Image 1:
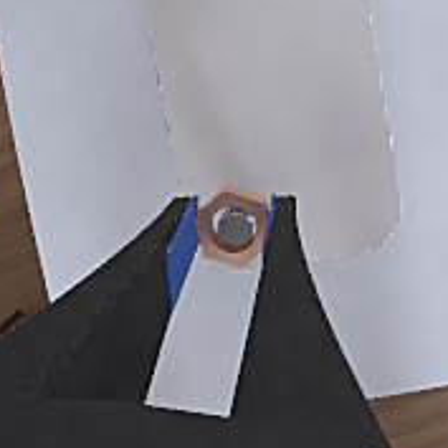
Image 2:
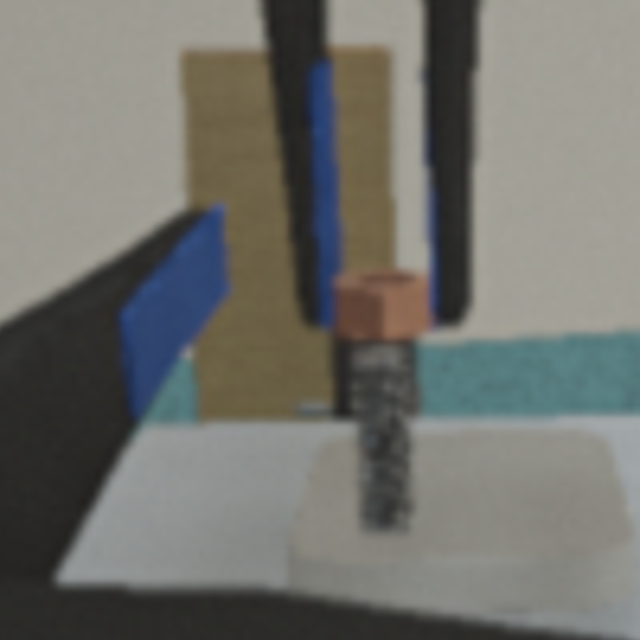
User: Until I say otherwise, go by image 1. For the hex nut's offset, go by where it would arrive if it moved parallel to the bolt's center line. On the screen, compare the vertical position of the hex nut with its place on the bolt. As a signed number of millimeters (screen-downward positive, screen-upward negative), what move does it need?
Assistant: +3 mm

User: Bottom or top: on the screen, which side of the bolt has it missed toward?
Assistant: top
